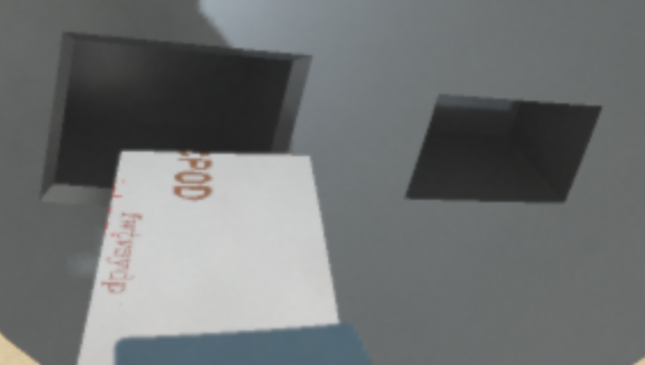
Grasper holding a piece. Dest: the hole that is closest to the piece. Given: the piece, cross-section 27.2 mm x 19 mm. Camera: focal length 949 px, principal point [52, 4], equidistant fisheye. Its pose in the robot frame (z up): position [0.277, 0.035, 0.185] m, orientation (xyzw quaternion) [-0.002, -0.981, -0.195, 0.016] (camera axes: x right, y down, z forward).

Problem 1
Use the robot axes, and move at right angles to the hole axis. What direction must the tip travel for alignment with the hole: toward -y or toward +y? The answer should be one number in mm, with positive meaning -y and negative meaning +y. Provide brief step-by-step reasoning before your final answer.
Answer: Move to the right ≈ -2.2 mm, along [-0.95, -0.31, 0.00]
Move away from the viewer ≈ -12.2 mm, along [-0.31, 0.95, 0.00]
y: -2.2 × -0.31 + -12.2 × 0.95 = -10.9 mm
=> 10.9

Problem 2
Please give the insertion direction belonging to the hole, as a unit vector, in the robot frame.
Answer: [0.00, 0.00, -1.00]

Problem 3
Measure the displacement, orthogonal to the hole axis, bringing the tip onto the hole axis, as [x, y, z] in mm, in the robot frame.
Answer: [5.9, -10.9, 0.0]

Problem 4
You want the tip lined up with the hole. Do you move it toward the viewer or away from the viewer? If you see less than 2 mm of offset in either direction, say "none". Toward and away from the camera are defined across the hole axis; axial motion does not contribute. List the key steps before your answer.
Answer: Tip at [213, 208], hole at [174, 131]
Gap along the axis ≈ 4.7 mm
Pushed straight in, it lands at [207, 191]
Its miss has a component of 67.6 px away from the viewer
Scale that way ≈ 5.54 px/mm
Offset = 67.6 / 5.54 = 12.2 mm
=> Toward

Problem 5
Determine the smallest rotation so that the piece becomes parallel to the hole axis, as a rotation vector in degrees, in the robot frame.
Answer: [-4, -11, 0]

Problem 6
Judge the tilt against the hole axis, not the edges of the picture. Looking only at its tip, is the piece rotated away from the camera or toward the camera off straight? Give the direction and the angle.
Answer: Away from the camera, 7°

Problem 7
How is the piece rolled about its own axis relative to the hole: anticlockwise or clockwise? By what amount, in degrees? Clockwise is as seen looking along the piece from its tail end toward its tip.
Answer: Anticlockwise, 9°

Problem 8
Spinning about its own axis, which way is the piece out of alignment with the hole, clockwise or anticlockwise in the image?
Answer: It's out anticlockwise.

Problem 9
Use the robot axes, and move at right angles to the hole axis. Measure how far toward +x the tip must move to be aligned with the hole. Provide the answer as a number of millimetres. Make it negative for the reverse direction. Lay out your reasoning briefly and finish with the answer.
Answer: Move to the right ≈ -2.2 mm, along [-0.95, -0.31, 0.00]
Move away from the viewer ≈ -12.2 mm, along [-0.31, 0.95, 0.00]
x: -2.2 × -0.95 + -12.2 × -0.31 = 5.9 mm
=> 5.9

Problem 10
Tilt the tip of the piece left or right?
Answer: Left

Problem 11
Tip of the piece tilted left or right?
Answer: Right

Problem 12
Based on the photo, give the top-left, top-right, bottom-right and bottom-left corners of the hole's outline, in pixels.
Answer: [75, 45], [297, 66], [260, 205], [54, 191]

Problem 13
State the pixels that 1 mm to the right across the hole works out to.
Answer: 6.8

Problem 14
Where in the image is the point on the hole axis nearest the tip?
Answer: [178, 147]

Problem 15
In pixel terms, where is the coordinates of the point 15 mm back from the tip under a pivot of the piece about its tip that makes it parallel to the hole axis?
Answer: [232, 270]
